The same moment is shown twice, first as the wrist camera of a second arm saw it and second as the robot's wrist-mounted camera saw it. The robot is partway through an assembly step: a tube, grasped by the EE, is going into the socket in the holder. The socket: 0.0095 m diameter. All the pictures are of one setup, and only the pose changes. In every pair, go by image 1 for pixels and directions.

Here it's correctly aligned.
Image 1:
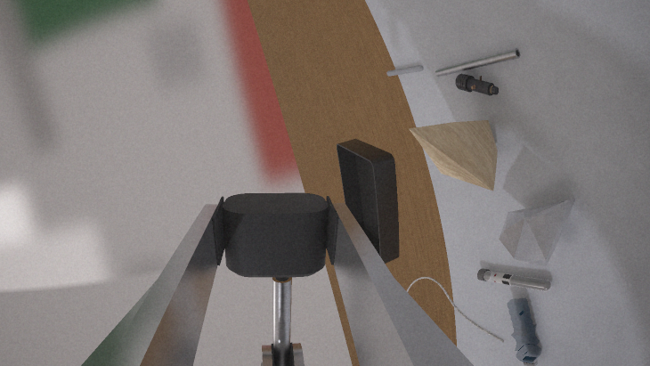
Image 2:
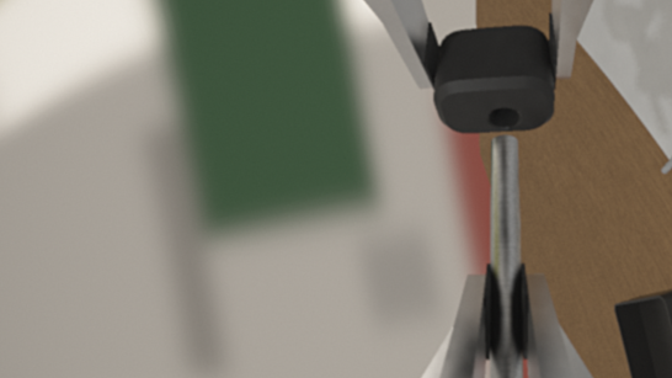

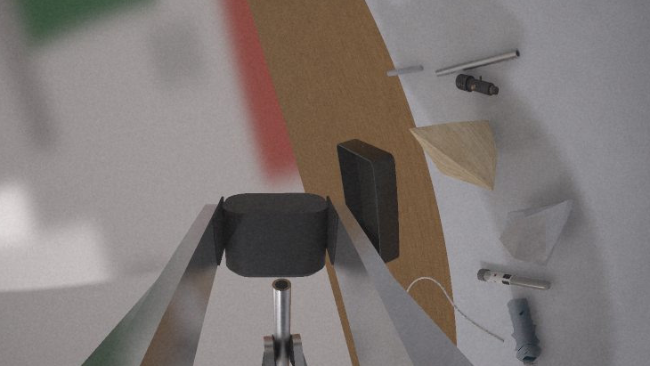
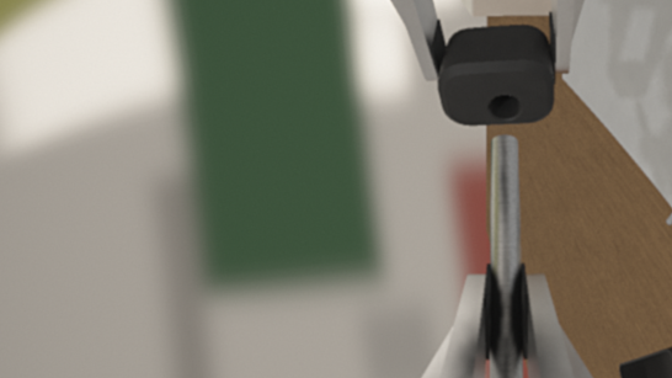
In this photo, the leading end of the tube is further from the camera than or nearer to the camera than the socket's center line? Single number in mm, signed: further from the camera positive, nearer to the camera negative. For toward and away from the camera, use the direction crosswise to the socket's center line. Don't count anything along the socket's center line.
2.0

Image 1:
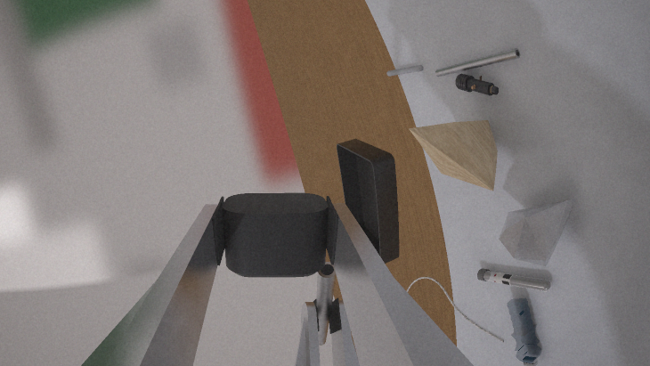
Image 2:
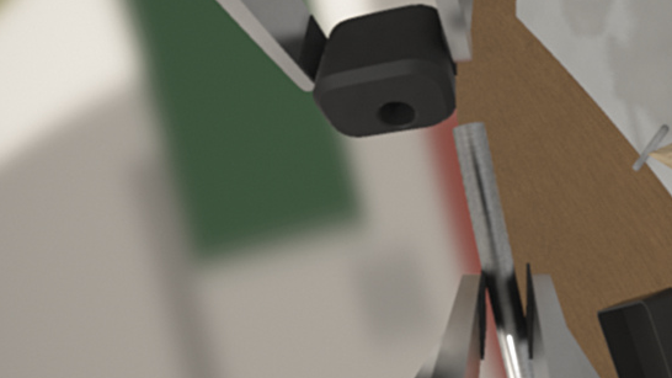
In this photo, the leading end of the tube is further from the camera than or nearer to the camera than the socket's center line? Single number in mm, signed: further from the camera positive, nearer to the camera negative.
2.9

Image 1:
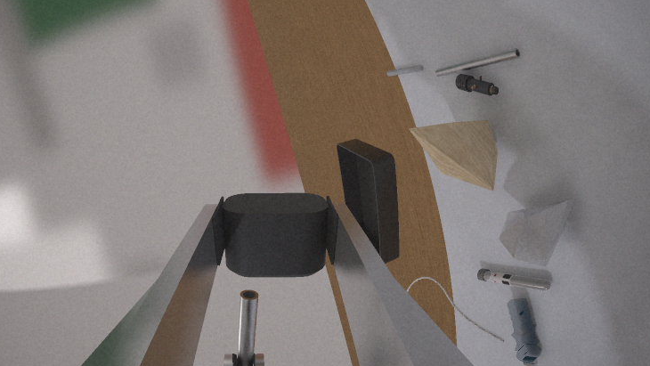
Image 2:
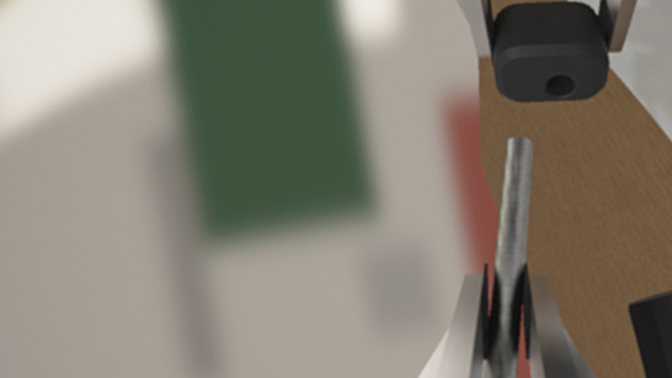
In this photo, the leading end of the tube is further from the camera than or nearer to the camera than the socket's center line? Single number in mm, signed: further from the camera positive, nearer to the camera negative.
3.6

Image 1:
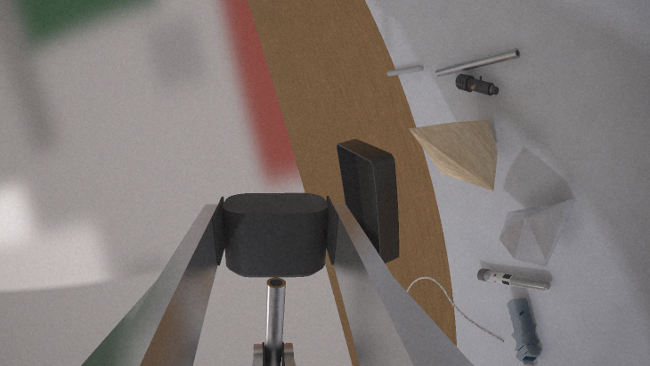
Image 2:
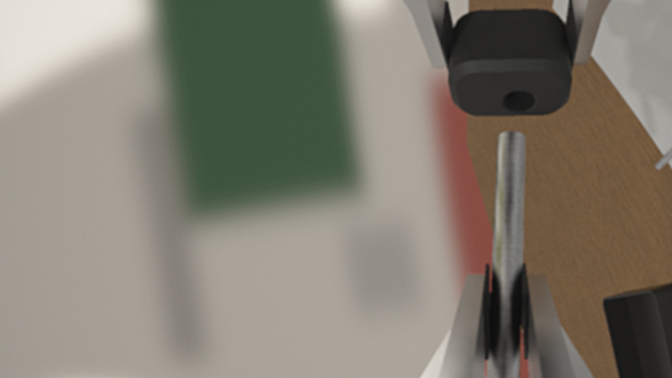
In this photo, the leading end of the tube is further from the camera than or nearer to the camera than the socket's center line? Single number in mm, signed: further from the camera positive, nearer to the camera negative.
1.4
